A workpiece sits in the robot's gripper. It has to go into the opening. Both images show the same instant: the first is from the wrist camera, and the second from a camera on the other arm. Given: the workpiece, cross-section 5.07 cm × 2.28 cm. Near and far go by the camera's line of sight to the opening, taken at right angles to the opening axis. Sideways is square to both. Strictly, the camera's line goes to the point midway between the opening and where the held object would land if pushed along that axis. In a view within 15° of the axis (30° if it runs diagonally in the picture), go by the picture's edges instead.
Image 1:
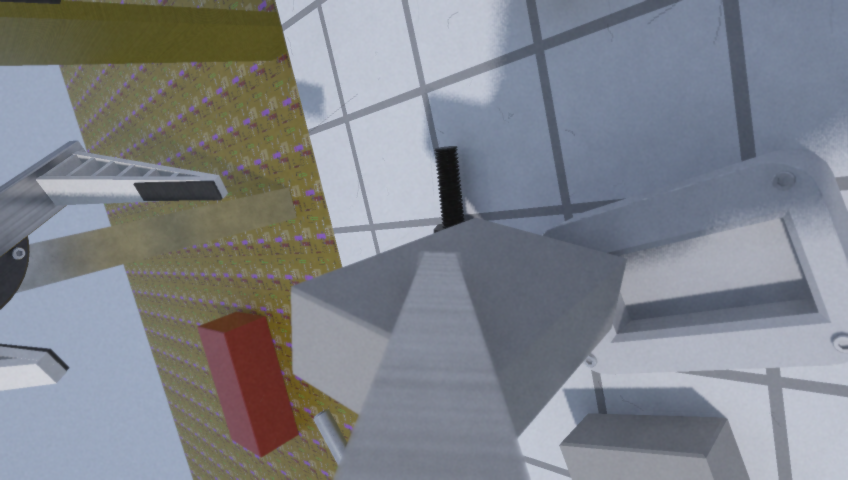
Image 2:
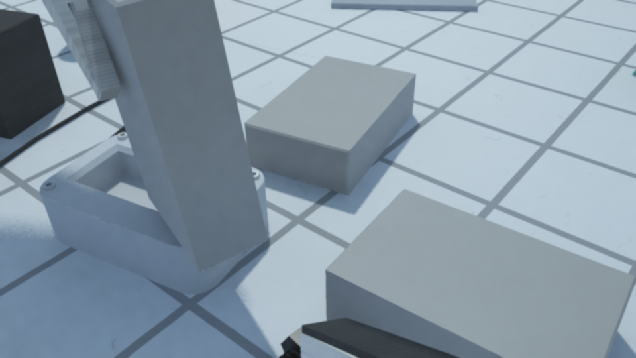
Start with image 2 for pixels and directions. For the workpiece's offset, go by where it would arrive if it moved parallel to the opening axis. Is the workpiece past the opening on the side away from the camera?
No
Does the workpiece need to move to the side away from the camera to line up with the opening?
Yes
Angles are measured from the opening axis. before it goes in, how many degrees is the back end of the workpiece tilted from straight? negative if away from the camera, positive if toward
-5°
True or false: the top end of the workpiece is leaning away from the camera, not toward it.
True
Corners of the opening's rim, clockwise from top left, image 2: (73, 177), (117, 147), (220, 179), (180, 215)
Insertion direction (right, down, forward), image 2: [0.02, 0.82, 0.58]
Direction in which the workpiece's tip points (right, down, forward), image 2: [0.13, 0.84, 0.52]
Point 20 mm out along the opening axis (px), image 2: (135, 133)
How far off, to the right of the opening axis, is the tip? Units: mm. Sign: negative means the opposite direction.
17.0
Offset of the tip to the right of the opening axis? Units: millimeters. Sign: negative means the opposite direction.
17.0
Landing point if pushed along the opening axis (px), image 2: (206, 230)
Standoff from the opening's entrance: 5.1 mm
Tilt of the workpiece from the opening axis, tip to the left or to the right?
Right
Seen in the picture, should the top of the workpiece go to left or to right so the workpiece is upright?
right
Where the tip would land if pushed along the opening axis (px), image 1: (548, 264)
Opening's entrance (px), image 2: (146, 178)
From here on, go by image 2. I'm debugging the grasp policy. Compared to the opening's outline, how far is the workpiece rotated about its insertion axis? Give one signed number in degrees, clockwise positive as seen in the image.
31°
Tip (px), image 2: (204, 219)
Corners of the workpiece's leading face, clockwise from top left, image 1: (479, 219), (624, 259), (610, 324), (472, 276)
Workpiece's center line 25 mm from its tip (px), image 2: (185, 155)
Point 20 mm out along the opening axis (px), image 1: (658, 313)
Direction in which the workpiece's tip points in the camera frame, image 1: [0.60, -0.23, 0.76]
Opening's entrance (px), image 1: (685, 286)
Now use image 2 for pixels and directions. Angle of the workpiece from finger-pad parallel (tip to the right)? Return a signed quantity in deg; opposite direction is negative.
5
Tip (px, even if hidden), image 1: (540, 268)
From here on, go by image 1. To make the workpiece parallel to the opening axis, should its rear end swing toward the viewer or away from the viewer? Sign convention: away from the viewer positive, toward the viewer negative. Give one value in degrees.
7
